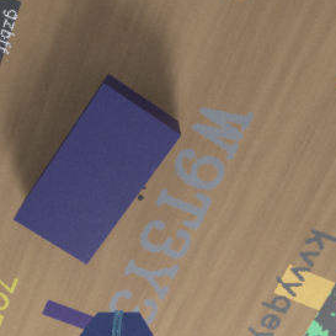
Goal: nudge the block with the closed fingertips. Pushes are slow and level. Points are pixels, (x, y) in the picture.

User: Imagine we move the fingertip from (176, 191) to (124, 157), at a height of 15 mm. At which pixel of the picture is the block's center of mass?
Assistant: (97, 169)

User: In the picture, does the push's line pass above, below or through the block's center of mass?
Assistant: Above it

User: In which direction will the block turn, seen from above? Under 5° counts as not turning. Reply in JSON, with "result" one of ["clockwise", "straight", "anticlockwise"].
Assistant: {"result": "anticlockwise"}
